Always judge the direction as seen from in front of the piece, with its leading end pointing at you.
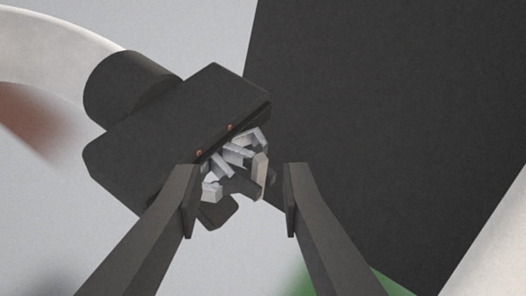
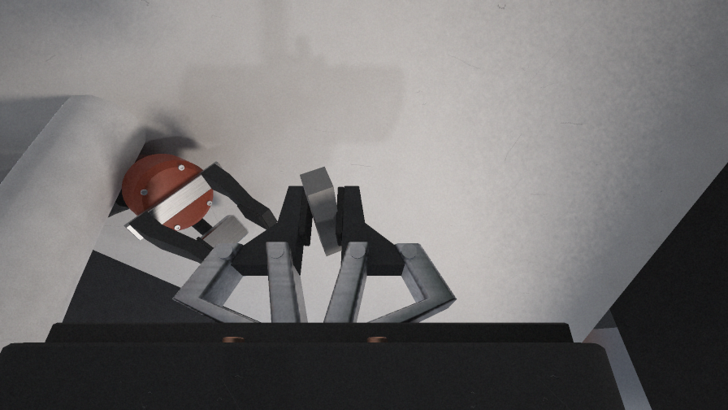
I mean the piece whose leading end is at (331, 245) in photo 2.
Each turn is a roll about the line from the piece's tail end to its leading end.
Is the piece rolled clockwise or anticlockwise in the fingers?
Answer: clockwise

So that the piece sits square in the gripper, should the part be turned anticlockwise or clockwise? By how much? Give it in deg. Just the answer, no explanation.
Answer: 23 deg anticlockwise

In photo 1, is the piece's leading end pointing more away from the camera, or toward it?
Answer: toward
